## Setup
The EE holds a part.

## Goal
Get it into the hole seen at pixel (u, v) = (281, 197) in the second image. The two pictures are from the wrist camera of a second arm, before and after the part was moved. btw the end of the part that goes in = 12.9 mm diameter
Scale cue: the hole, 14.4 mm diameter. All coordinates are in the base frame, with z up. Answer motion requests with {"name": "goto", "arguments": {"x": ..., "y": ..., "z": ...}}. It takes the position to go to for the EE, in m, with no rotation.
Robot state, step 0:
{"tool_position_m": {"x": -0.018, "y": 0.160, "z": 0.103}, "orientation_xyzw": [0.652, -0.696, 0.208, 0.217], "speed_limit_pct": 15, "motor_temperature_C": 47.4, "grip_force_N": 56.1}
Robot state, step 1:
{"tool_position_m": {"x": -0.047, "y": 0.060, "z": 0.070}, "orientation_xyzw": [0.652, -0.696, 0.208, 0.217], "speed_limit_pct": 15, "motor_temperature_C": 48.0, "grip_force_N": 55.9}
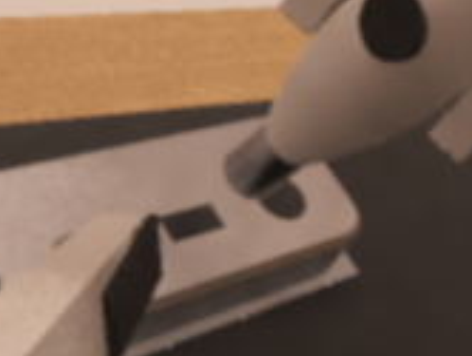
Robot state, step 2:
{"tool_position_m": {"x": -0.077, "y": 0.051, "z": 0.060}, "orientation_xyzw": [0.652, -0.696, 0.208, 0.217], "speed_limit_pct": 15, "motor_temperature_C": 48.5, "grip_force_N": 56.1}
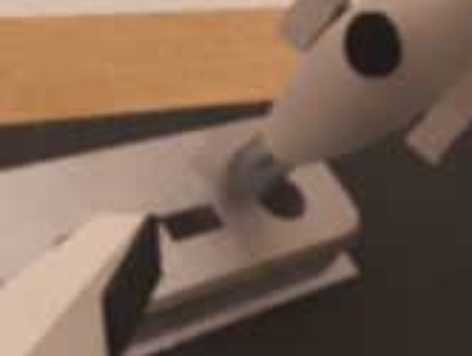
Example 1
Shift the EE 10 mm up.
{"name": "goto", "arguments": {"x": -0.077, "y": 0.051, "z": 0.070}}
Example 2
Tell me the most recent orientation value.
[0.652, -0.696, 0.208, 0.217]
